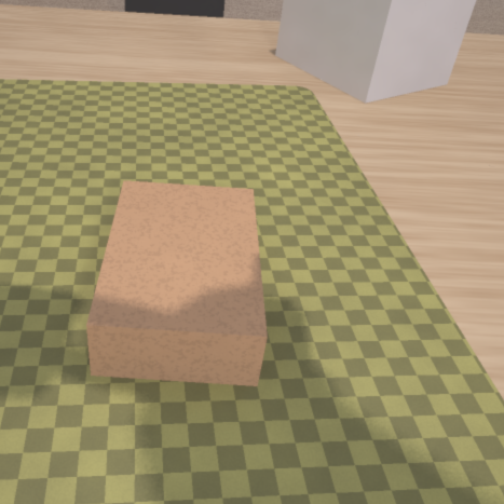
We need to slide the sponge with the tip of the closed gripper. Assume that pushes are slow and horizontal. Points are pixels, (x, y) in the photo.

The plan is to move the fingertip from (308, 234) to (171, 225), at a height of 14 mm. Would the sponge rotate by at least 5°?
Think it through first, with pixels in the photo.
In the photo, it goes mostly left.
The center of mass is at (182, 270).
The push's line passes above the center of mass.
Pushing left, above the center of mass, turns it counterclockwise.
Answer: Yes
